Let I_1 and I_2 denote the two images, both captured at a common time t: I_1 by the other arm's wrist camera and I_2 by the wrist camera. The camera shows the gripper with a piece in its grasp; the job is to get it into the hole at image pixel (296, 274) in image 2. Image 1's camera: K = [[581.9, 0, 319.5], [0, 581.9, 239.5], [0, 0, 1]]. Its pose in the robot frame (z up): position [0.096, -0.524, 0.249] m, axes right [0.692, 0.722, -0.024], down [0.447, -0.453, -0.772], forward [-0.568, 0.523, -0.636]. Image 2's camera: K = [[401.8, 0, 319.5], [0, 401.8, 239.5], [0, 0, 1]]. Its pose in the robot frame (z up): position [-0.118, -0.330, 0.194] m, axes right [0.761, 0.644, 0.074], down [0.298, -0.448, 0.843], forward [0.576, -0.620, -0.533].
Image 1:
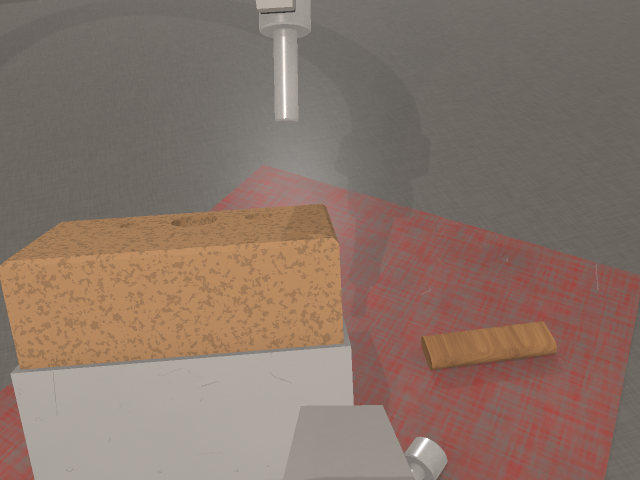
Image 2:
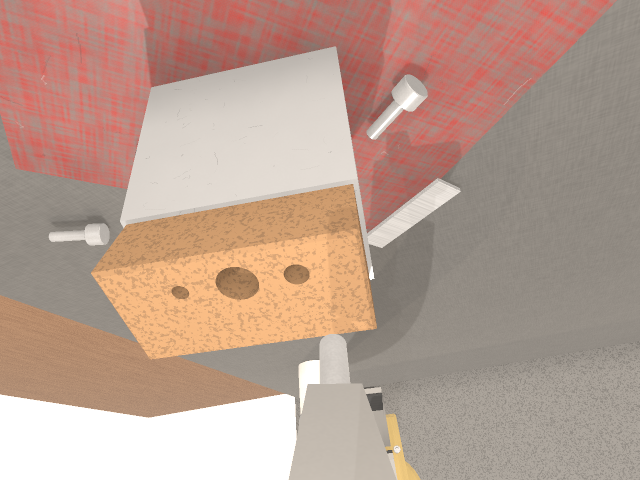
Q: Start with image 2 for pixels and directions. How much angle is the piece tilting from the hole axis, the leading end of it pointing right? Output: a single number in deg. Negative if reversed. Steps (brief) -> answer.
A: Leading end at (332, 344)
10 mm back along its center line: (334, 366)
If it were straight, that would be at (333, 372)
The difference has a component of 0.1 px left
At about 3.71 px/mm, that's 0.1 / 3.71 = 0.0 mm
Its back end leans asin(0.0 / 10) = 0° that way
So: 0
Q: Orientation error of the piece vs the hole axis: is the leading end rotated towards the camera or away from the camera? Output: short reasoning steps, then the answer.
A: Leading end at (332, 344)
10 mm back along its center line: (334, 366)
If it were straight, that would be at (333, 372)
The difference has a component of 5.7 px towards the camera
At about 2.36 px/mm, that's 5.7 / 2.36 = 2.4 mm
Its back end leans asin(2.4 / 10) = 14° that way, so its leading end points away from the camera
So: Away
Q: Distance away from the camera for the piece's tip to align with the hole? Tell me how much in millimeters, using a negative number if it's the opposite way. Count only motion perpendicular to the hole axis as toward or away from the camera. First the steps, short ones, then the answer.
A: Image 2: leading end at (332, 344), hole at (296, 274)
Image 1: leading end at (286, 122), hole at (258, 216)
Let g be the gap along the axis, d the offset away from image 2's camera, and s the offset to the right in image 2
s ≈ 12.3 mm
In image 2 it looks 19.3 mm out along the axis: 0.64 g + 0.76 d - 0.05 s = 19.3
In image 1 it looks 30.3 mm out along the axis: 0.97 g - 0.23 d - 0.07 s = 30.3
Solving: g = 32.0 mm, d = -0.7 mm
So: 0.7
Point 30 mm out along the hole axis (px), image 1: (250, 129)
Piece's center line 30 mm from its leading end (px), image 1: (285, 30)
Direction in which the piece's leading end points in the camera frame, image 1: [0.01, 1.00, 0.04]
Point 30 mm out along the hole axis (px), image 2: (291, 339)
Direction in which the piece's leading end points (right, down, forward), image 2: [0.00, -0.36, 0.93]
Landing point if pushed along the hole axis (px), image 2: (331, 273)
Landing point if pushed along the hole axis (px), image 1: (293, 215)
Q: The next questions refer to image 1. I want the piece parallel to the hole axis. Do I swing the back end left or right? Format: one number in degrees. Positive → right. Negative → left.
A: -3
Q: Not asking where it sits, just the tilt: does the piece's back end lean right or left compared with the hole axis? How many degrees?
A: Right, 3 degrees
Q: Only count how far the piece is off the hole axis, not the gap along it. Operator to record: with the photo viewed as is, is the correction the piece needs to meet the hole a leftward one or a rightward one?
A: Leftward
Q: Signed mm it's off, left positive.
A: -12.1 mm
